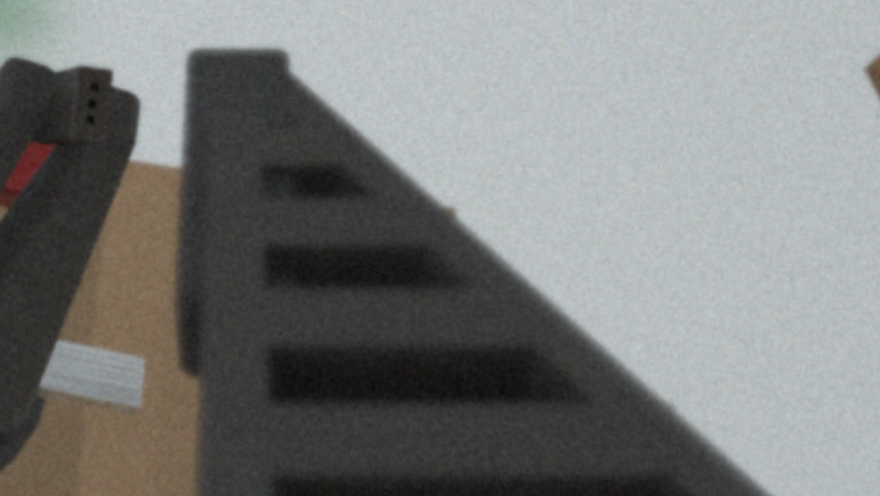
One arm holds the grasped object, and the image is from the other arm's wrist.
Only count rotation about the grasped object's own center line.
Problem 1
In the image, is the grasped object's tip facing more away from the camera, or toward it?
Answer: Toward
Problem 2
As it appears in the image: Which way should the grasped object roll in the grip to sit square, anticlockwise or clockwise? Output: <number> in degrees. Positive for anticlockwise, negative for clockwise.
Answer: -9
